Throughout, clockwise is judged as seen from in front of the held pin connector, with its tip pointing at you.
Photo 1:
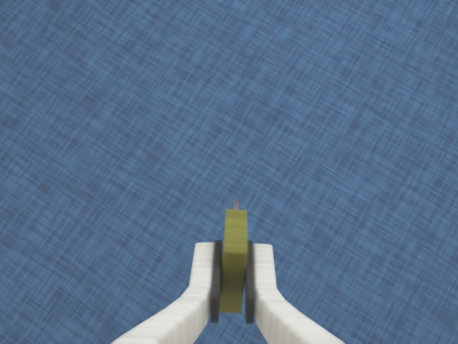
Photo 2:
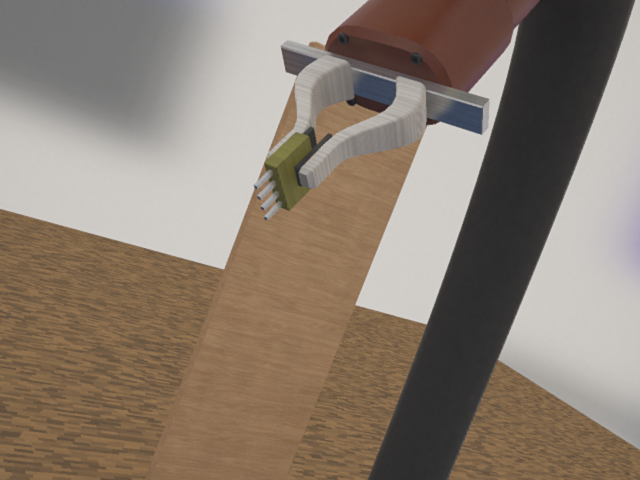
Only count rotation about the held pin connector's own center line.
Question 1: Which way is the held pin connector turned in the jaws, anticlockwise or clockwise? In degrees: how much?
Anticlockwise, 3°
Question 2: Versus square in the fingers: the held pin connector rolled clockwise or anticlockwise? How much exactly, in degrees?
Anticlockwise, 3°
